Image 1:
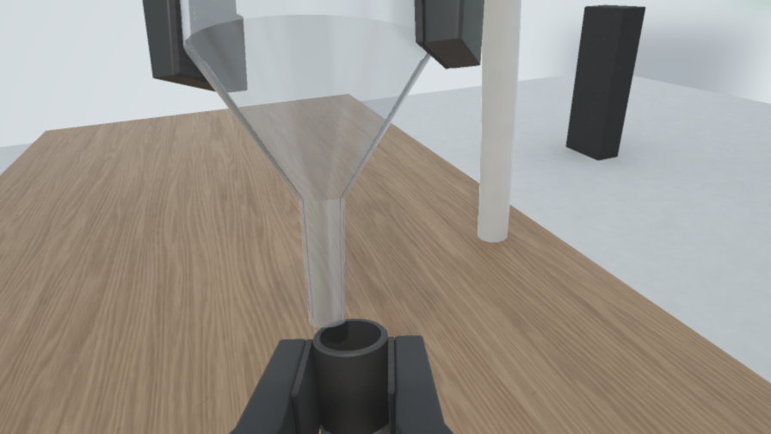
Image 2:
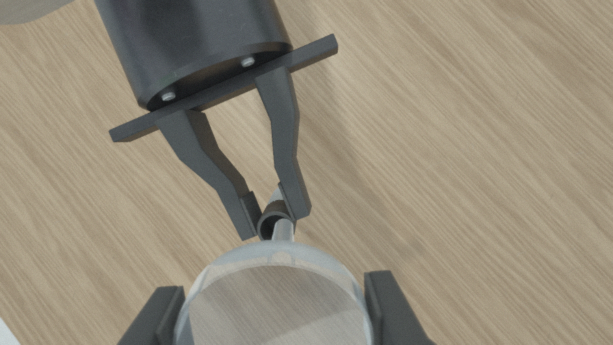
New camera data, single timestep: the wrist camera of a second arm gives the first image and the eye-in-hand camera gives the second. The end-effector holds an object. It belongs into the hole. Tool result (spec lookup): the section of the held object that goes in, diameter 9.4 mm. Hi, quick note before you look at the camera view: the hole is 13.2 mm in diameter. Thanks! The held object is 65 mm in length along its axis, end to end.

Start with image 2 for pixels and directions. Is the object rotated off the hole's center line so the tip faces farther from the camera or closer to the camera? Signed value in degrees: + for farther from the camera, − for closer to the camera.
-7
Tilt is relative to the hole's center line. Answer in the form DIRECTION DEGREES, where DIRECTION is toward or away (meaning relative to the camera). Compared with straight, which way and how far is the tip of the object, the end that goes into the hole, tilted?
toward 7
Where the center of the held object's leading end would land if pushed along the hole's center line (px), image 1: (328, 338)
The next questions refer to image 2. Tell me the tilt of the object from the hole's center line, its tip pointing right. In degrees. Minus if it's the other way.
-5
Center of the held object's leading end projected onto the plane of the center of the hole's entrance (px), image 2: (284, 224)
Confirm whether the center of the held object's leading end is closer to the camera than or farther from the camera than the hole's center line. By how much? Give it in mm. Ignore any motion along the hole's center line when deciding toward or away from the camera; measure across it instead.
Closer, 3.7 mm
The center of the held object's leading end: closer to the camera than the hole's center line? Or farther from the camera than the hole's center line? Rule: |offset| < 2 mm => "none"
Closer
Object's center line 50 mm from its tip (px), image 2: (277, 309)
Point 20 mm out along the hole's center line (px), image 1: (344, 245)
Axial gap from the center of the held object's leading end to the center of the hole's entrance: 3.8 mm
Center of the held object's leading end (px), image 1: (327, 321)
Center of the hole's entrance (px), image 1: (350, 334)
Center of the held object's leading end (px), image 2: (283, 227)
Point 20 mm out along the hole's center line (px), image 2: (269, 248)
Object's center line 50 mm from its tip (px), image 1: (315, 78)
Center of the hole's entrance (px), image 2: (275, 230)
